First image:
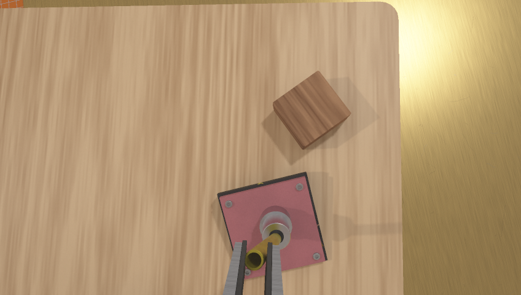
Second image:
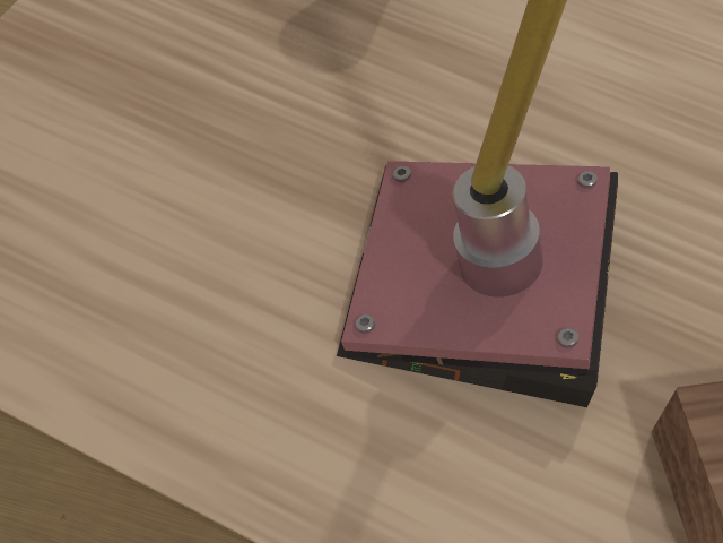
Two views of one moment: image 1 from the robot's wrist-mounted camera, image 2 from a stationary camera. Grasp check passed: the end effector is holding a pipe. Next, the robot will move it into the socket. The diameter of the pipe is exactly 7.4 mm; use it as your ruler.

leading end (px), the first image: (275, 239)
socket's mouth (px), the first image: (276, 236)
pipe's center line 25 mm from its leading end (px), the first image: (271, 243)
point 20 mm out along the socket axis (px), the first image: (277, 250)
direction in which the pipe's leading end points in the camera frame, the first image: [0.13, 0.18, 0.98]
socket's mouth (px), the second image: (488, 189)
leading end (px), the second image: (485, 182)
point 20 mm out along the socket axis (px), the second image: (479, 133)
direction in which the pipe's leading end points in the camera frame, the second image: [-0.12, 0.56, 0.82]
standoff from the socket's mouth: 1.3 mm
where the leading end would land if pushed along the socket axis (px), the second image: (486, 186)
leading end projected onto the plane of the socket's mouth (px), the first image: (275, 238)
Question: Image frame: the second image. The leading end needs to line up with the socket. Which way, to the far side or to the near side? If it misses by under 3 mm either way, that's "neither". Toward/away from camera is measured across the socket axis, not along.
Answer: neither
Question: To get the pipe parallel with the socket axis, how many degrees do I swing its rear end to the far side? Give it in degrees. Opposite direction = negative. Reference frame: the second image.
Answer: 3.3
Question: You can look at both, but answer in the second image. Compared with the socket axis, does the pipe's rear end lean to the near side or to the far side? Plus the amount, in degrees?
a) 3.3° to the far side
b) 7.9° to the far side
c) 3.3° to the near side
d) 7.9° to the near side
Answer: c
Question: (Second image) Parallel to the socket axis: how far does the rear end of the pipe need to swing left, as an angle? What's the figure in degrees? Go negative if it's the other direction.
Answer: 18.2
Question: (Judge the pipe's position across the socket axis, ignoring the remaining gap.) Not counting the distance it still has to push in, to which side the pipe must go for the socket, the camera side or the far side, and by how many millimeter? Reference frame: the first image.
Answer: To the camera side, 0.9 mm.
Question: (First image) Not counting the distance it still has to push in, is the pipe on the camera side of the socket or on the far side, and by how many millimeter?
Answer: On the far side, 0.9 mm.
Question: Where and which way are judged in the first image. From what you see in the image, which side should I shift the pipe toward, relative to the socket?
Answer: The right
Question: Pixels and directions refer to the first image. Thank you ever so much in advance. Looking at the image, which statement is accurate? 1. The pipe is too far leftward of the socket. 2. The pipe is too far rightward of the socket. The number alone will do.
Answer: 1
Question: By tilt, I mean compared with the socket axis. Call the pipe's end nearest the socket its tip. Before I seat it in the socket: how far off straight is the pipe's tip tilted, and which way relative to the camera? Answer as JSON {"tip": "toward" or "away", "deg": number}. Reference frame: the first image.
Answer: {"tip": "away", "deg": 17.8}
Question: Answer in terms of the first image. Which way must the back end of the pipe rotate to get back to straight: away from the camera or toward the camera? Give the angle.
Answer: Away from the camera, 17.8°
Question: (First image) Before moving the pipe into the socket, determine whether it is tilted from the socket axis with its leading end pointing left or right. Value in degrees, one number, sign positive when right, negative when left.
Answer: 5.1
